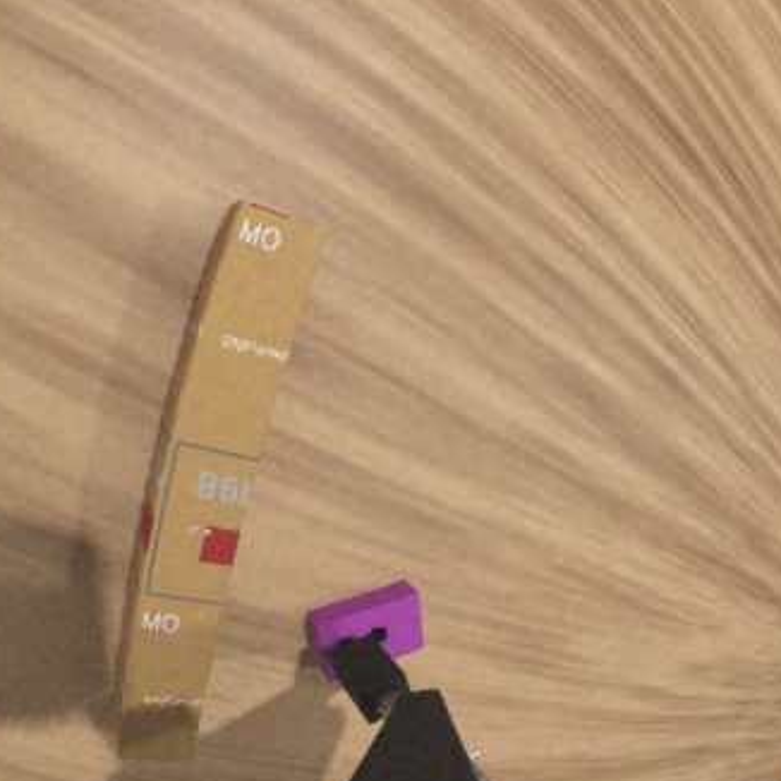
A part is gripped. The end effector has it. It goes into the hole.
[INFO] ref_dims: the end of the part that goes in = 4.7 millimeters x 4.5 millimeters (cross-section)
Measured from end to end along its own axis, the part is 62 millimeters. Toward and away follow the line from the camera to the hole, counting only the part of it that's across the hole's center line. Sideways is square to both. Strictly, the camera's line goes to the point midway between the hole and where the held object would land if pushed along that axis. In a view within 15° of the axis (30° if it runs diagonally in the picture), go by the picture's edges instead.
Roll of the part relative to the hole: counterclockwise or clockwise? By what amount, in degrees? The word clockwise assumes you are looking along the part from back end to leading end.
Unclear from this view: somewhere between 10° clockwise and 27° counterclockwise. A closer look or another angle would help.
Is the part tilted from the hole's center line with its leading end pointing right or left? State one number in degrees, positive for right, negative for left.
0
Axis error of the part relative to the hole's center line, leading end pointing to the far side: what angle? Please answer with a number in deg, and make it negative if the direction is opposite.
0
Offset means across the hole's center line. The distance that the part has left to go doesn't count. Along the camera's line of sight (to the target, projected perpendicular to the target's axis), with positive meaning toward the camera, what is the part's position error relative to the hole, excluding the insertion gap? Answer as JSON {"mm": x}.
{"mm": 4}
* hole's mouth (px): [377, 636]
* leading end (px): [343, 643]
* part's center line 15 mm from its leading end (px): [371, 679]
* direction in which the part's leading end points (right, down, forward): [-0.49, -0.17, 0.85]
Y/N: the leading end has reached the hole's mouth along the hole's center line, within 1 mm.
yes
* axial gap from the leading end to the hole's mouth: 0 mm
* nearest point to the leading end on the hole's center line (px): [377, 636]
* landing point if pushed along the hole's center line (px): [343, 643]
